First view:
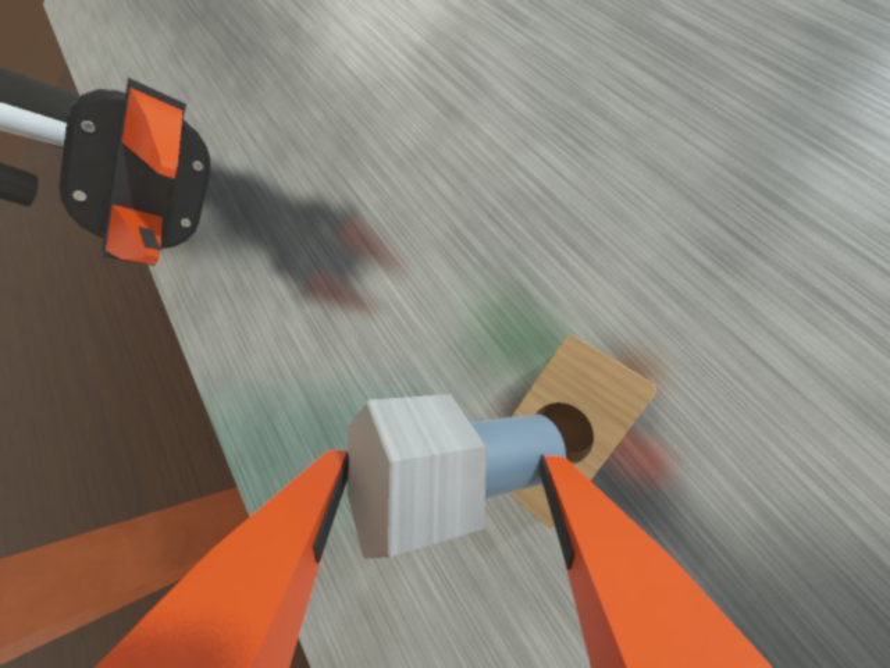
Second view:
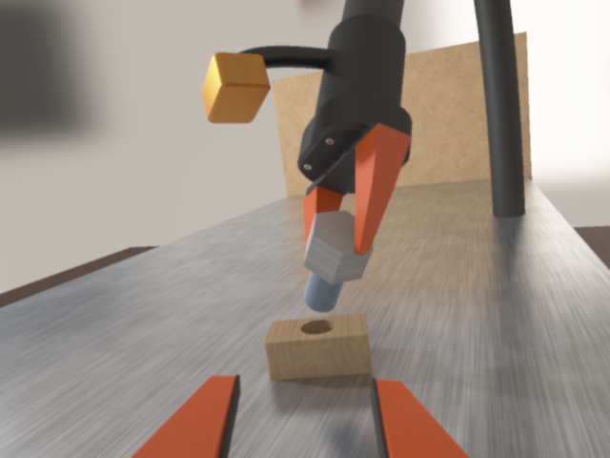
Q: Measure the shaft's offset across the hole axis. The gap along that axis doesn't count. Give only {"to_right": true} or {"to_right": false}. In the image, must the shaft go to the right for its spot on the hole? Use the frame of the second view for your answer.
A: {"to_right": false}

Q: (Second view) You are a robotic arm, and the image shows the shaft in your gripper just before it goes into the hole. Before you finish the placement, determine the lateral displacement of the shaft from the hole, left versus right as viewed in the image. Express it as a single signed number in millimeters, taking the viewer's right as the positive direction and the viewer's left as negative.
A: +3.5 mm

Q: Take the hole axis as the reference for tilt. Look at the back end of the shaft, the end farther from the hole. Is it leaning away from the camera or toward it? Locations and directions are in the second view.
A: Toward it

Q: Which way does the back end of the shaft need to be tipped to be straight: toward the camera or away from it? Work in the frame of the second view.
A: The back end needs to be tipped away from the camera.

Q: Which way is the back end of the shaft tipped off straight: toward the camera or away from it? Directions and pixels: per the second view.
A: The back end is tipped toward the camera.

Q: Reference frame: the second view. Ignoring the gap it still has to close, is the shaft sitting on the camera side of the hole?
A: Yes

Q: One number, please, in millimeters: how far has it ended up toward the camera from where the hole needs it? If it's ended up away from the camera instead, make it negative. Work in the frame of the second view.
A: +2.4 mm

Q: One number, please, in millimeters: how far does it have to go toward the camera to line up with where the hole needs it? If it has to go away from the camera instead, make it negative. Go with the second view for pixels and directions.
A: -2.4 mm

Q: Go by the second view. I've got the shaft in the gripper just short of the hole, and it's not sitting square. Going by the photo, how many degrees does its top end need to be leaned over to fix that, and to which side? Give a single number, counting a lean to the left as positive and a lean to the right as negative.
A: 18°

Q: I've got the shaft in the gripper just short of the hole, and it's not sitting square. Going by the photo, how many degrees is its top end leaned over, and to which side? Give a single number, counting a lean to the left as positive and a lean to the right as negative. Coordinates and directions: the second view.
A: -18°

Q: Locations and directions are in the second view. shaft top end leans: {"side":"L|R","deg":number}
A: {"side":"R","deg":18}
